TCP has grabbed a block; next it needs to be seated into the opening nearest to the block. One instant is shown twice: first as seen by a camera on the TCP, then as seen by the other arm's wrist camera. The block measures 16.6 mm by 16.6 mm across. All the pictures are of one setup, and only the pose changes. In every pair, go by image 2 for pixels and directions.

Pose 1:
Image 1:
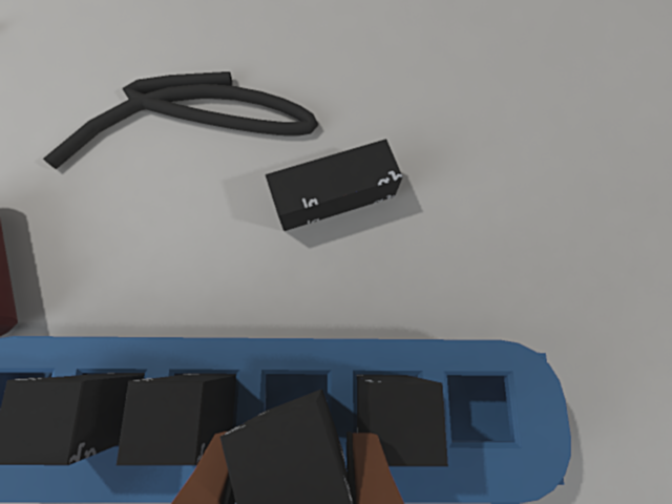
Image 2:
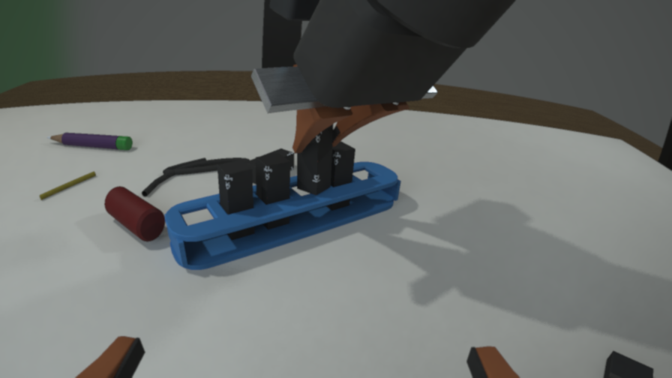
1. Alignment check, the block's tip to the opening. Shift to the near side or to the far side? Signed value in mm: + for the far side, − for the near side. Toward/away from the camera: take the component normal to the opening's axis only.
3.2
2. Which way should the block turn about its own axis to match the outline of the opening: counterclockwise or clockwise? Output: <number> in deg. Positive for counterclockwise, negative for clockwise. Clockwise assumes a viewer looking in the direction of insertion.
-20.6

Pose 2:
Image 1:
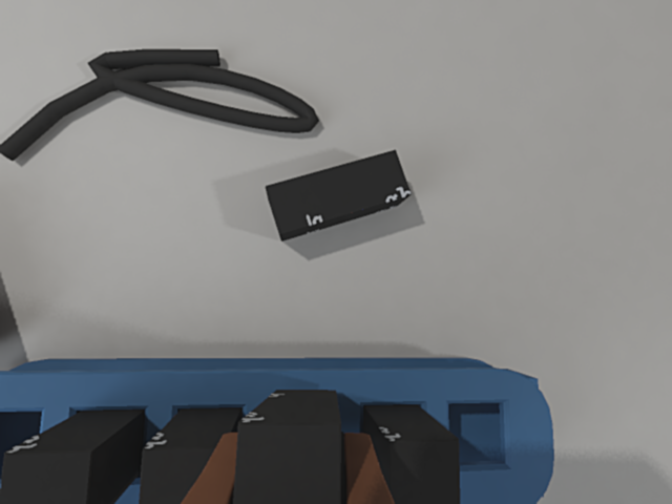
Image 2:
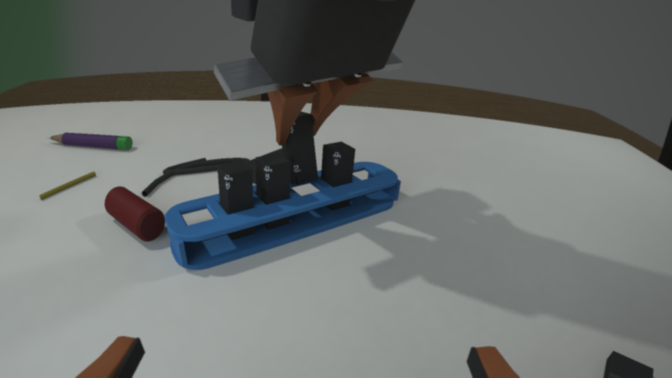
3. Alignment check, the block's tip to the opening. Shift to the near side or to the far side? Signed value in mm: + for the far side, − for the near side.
-5.3
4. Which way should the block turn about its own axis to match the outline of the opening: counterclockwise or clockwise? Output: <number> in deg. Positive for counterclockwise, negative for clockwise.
0.0

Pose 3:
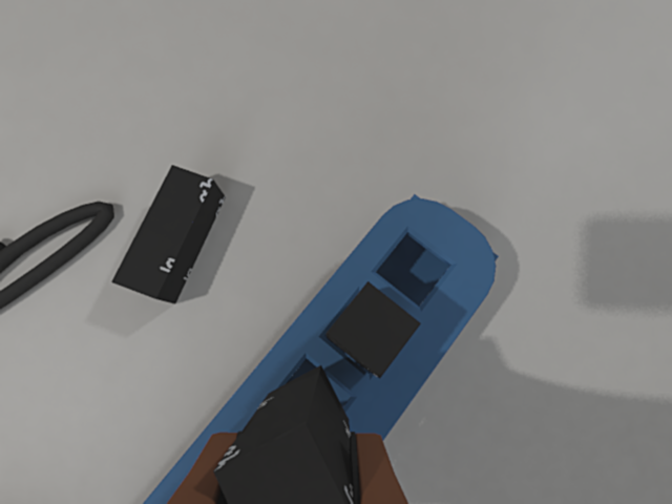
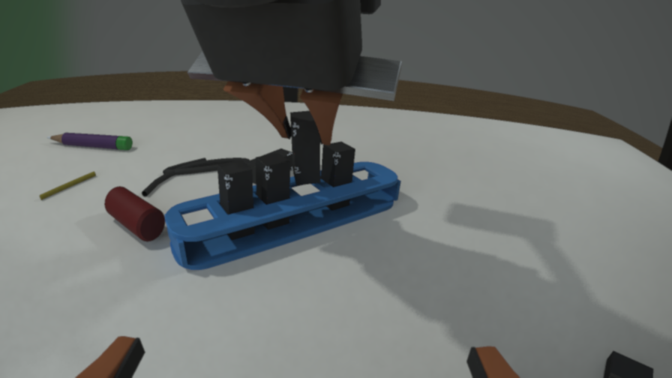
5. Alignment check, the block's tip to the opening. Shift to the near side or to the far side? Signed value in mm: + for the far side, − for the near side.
0.1
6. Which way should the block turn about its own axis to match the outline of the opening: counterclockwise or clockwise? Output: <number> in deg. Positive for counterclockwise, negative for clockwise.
23.1
